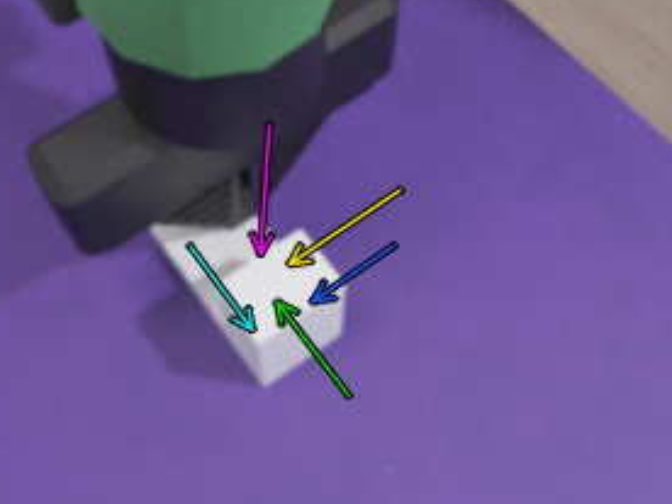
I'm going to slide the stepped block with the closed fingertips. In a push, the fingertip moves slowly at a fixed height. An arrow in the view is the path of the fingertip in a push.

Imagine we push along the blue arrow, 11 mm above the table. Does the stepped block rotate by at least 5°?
Yes
